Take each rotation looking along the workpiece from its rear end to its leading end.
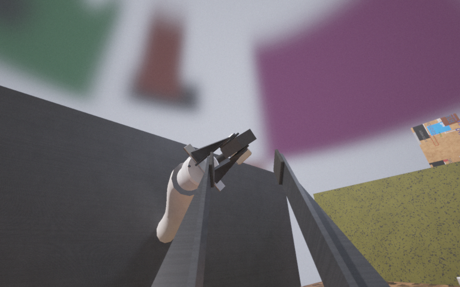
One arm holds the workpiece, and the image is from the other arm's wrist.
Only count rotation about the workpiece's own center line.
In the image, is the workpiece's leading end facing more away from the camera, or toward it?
toward
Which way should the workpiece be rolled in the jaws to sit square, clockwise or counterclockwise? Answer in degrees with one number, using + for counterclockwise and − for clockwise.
-7.3
